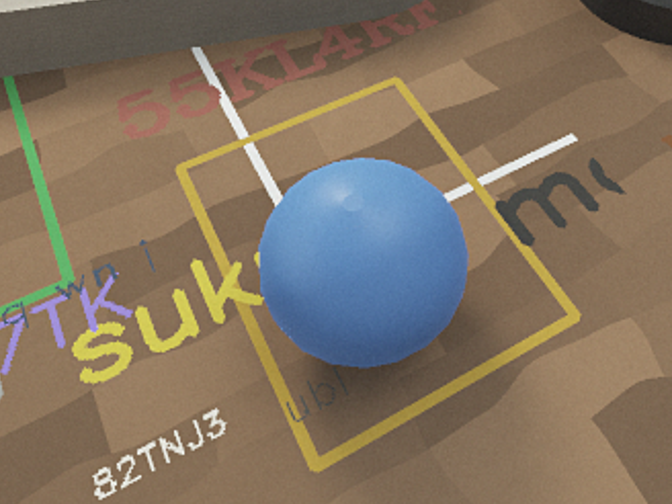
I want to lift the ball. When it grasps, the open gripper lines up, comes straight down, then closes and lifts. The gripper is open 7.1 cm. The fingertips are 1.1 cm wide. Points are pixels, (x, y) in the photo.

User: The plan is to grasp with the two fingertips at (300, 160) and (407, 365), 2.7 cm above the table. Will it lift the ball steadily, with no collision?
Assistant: Yes.
